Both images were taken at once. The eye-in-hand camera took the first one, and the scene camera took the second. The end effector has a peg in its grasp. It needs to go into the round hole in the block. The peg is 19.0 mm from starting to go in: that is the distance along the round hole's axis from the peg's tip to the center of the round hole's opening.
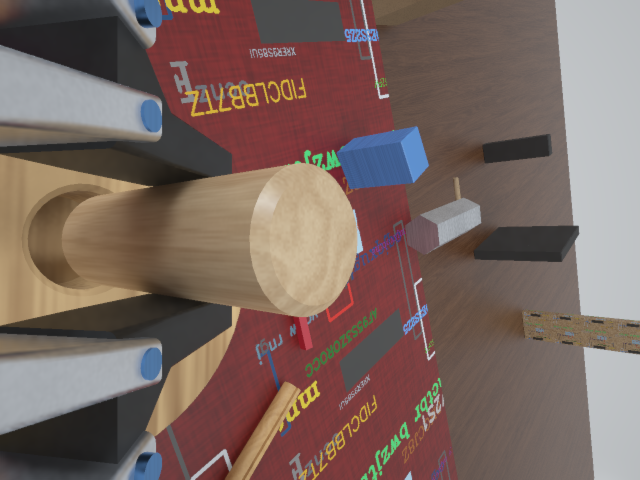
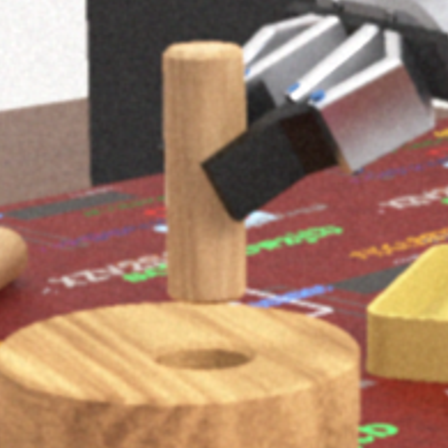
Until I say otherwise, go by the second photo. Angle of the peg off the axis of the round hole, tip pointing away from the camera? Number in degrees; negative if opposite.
0

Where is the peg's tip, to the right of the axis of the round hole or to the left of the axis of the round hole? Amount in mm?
Right, 1.4 mm
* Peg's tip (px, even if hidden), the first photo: [108, 240]
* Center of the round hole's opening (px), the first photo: [87, 240]
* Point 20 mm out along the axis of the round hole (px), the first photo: [115, 240]
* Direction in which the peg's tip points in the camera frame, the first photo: [-0.75, 0.00, 0.66]
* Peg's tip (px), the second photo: [206, 296]
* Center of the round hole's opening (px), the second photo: [203, 355]
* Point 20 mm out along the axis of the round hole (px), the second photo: [202, 294]
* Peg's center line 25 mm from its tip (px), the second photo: [206, 219]
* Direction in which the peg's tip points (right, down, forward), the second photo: [0.01, 0.95, 0.31]
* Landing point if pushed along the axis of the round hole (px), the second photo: [207, 354]
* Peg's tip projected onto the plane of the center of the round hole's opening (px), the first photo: [81, 240]
